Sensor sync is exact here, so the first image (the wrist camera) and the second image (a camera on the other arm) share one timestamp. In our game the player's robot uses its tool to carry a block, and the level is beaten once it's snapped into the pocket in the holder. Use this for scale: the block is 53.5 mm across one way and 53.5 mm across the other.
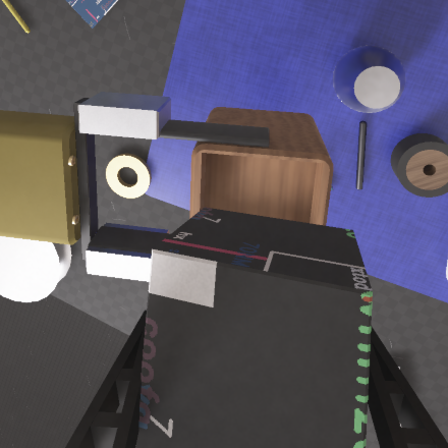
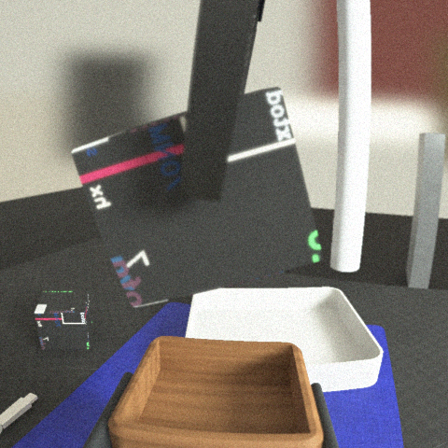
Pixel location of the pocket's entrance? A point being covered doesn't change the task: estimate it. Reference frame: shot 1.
(257, 211)
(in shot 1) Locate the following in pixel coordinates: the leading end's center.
(270, 293)
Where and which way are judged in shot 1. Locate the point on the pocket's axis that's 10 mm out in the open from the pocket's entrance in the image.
(257, 224)
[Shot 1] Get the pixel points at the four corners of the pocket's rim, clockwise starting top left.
(201, 152), (323, 163), (310, 267), (198, 254)
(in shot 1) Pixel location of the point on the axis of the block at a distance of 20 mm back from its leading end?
(261, 325)
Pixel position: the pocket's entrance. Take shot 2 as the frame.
(219, 380)
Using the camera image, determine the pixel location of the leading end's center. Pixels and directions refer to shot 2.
(226, 248)
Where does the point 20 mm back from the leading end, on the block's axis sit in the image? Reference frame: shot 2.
(208, 191)
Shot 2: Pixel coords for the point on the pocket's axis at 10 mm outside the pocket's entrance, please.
(220, 357)
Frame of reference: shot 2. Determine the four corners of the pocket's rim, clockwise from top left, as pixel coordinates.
(159, 338), (292, 345), (310, 433), (118, 420)
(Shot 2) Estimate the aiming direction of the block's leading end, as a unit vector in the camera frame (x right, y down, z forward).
[0.27, 0.94, 0.22]
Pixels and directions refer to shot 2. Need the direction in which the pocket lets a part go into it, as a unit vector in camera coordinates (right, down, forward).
[-0.04, 1.00, 0.06]
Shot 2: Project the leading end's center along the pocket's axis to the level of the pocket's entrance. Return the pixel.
(223, 373)
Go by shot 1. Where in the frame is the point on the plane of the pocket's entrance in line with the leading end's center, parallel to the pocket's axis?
(267, 214)
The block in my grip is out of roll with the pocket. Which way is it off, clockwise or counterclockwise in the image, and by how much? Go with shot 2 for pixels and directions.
Counterclockwise, by 1.6°.
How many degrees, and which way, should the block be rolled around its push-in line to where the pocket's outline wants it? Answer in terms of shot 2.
1.6° clockwise.
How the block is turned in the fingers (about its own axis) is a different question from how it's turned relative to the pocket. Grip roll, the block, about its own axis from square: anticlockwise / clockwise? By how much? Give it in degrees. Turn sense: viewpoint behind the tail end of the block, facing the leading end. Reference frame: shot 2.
3.6 deg clockwise
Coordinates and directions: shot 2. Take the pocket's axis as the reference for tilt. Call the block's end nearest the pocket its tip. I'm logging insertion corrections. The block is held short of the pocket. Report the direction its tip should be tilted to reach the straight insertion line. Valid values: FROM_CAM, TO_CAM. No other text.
TO_CAM
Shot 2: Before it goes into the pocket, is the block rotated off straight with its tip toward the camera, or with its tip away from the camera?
It's rotated with its tip away from the camera.
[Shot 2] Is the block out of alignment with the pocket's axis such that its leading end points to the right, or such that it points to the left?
right
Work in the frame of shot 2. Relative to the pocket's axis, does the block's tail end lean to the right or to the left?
left
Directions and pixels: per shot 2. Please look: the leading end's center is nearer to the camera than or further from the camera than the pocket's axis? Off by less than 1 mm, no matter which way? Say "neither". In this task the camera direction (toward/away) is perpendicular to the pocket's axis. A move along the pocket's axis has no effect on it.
further
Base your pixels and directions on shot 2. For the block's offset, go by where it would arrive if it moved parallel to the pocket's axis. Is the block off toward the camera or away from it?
away
